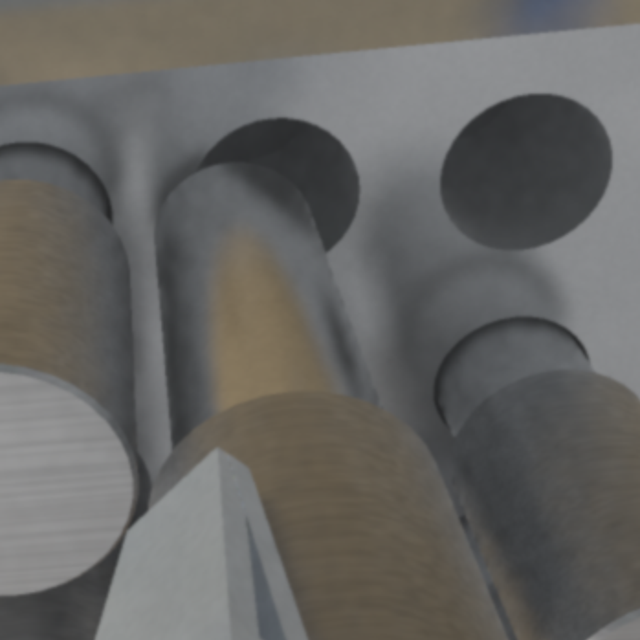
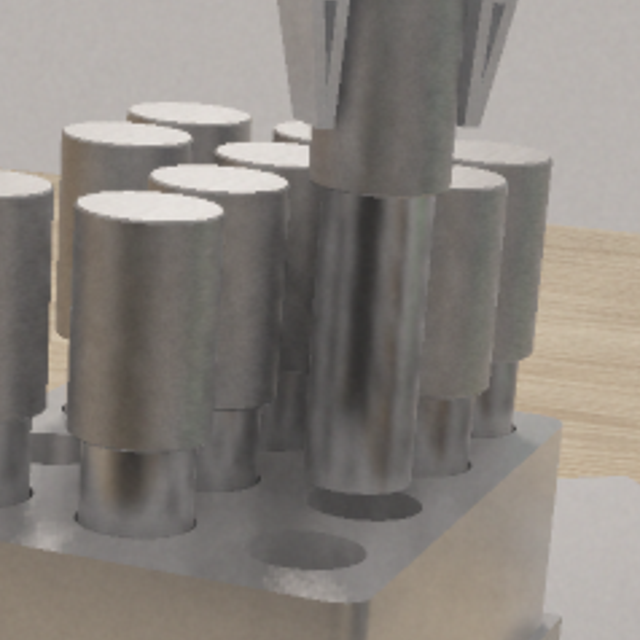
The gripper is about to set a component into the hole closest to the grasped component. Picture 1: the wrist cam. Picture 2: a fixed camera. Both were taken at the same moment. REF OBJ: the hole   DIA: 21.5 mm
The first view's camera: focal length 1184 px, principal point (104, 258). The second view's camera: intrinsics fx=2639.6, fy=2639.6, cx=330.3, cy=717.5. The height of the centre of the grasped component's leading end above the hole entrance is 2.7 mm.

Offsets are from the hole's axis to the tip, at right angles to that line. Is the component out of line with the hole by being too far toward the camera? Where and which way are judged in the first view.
No

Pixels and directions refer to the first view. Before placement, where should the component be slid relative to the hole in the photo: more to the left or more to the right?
It should be slid more to the right.

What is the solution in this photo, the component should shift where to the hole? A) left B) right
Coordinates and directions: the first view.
B

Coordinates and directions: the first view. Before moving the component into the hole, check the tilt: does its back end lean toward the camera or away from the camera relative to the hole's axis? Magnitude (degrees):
0 degrees
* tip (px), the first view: (233, 235)
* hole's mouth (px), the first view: (275, 197)
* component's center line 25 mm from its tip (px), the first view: (256, 337)
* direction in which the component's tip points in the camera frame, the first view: [0.00, -0.46, 0.89]
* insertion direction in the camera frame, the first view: [0.00, -0.46, 0.89]
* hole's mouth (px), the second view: (363, 502)
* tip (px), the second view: (356, 477)
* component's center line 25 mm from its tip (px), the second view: (366, 344)
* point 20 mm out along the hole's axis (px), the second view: (372, 396)
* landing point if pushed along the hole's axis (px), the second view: (355, 491)
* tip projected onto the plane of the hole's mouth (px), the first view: (231, 226)
